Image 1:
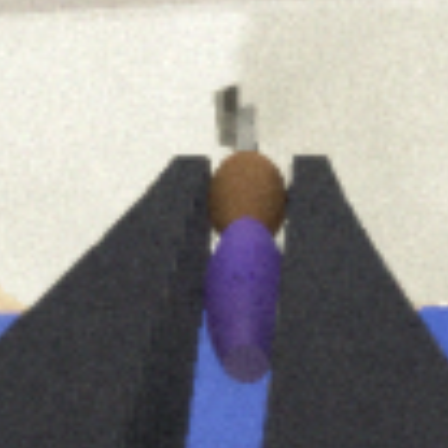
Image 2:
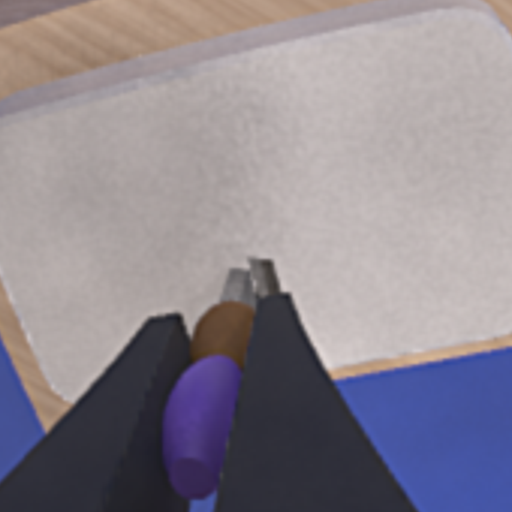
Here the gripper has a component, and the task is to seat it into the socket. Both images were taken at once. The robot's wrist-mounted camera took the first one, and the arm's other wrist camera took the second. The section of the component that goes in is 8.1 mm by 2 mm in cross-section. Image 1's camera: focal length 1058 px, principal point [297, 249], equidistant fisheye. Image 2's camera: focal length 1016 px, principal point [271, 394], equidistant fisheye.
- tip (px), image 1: [248, 124]
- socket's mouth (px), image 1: [228, 118]
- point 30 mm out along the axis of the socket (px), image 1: [200, 269]
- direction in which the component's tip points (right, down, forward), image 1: [-0.03, -0.64, 0.76]
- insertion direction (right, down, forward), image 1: [0.04, -0.59, 0.81]
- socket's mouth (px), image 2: [268, 287]
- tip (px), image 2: [248, 287]
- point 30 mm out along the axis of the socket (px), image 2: [257, 434]
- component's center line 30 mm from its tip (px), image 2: [208, 421]
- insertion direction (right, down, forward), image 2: [0.04, -0.59, 0.81]
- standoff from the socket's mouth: 0 mm
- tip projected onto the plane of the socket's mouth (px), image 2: [248, 286]
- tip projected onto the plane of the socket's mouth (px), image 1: [248, 122]
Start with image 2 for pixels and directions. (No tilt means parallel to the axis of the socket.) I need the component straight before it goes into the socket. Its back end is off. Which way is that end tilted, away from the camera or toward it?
Toward the camera.
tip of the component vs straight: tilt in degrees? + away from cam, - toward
+3°
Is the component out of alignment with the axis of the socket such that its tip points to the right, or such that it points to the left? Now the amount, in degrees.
right, 5°
